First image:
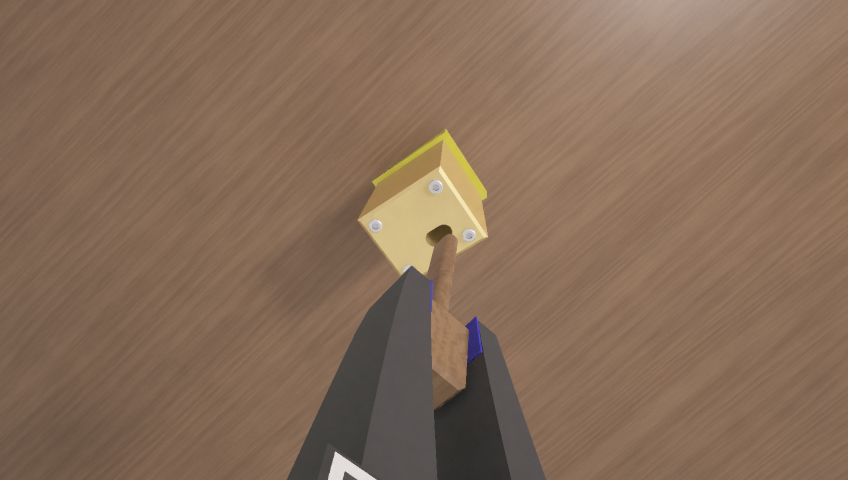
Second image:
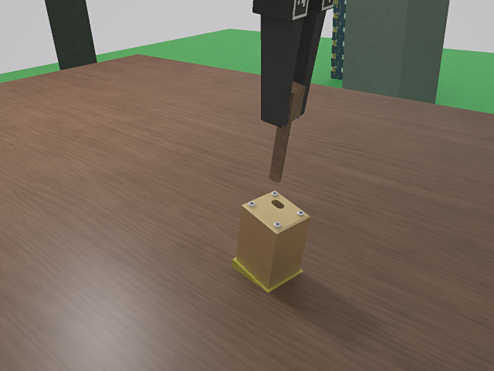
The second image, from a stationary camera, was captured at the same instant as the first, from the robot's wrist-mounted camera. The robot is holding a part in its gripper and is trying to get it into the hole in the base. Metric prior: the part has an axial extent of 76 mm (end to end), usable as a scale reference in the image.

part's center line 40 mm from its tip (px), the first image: x=434, y=302
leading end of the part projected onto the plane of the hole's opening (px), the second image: x=271, y=201
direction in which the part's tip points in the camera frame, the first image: [0.12, -0.38, 0.92]
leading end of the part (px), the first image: x=445, y=245
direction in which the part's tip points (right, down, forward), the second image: [-0.10, 0.78, 0.61]
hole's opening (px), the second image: x=277, y=204
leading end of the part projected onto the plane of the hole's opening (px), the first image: x=446, y=225

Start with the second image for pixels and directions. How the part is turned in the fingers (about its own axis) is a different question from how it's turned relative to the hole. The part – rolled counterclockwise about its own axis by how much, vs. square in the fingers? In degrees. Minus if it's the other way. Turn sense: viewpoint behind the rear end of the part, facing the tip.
0
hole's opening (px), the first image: x=439, y=235
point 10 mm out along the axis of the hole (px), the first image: x=438, y=245
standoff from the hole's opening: 21 mm

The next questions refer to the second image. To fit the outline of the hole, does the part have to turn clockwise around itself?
yes

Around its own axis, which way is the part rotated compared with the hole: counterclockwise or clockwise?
counterclockwise

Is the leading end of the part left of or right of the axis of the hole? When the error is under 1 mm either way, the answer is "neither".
left

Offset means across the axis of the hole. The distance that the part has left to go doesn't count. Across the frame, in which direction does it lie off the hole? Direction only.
left
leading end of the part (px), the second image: x=274, y=179

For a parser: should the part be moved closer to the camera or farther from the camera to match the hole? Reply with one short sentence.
It should be moved closer to the camera.

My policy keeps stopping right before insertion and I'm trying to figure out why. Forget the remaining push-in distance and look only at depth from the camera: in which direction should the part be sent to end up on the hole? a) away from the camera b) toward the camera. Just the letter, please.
b
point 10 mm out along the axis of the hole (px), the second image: x=279, y=193

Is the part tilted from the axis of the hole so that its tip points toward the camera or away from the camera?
away

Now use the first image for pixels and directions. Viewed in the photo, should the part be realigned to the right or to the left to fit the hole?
Left

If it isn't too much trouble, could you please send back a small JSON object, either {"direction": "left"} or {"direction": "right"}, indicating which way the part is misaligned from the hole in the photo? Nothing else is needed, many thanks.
{"direction": "right"}
